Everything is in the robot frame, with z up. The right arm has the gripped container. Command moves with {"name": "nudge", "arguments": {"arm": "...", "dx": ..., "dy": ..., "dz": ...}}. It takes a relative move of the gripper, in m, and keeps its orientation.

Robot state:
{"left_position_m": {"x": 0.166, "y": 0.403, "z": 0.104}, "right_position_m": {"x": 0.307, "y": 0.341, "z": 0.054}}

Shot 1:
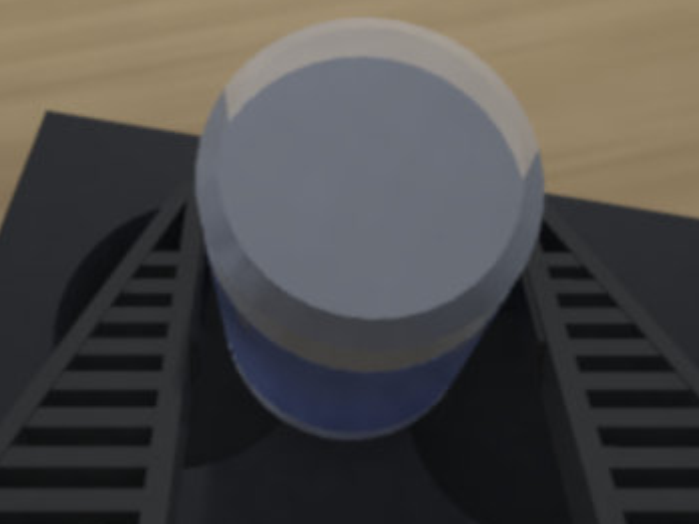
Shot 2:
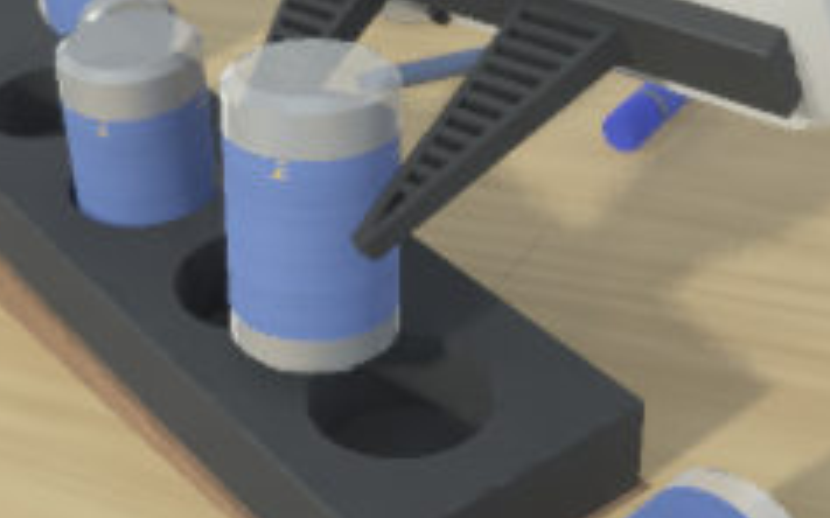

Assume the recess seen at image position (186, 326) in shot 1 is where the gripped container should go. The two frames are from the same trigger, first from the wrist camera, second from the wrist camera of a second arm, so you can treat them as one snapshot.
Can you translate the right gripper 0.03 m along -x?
{"name": "nudge", "arguments": {"arm": "right", "dx": -0.030, "dy": 0.000, "dz": 0.000}}
